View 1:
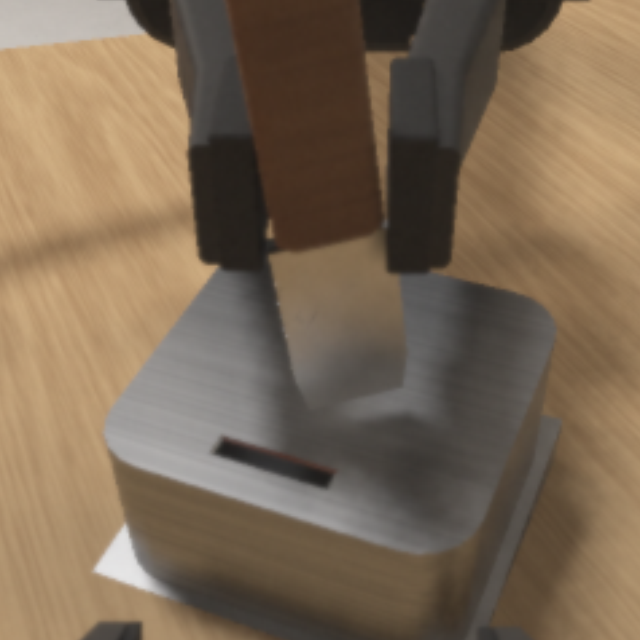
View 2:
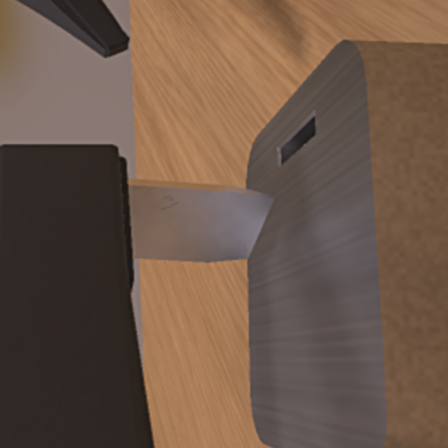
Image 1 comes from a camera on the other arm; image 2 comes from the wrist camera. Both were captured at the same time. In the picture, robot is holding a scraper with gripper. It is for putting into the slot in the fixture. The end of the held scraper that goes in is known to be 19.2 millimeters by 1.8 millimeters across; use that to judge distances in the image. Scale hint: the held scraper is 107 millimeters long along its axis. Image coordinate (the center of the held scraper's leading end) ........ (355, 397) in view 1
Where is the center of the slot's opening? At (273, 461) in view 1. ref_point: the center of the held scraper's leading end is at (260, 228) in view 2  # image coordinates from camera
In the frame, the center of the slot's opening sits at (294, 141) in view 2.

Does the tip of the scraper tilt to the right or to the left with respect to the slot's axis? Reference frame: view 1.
Right

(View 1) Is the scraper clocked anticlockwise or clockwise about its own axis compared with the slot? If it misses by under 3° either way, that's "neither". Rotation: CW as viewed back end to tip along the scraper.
Anticlockwise

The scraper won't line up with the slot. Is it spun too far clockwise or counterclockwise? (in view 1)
It's spun 35° too far counterclockwise.

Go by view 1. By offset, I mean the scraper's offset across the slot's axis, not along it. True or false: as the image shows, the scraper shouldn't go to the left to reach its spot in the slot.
False

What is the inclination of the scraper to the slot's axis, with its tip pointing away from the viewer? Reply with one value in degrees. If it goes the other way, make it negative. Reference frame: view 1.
-3

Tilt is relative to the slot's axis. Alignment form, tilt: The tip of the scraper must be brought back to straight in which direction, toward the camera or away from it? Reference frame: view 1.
The tip must be brought back 3° away from the camera.

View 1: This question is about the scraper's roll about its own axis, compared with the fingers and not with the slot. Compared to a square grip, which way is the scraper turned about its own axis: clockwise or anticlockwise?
Anticlockwise

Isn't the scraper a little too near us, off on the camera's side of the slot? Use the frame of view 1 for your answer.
No
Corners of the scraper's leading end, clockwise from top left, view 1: (308, 406), (401, 383), (402, 387), (309, 410)
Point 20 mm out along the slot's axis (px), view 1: (265, 377)
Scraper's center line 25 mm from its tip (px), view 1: (337, 281)
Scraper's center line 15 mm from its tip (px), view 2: (185, 223)
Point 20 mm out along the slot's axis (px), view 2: (188, 137)
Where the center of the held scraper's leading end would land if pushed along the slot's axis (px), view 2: (282, 229)
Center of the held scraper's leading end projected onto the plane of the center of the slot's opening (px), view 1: (355, 414)
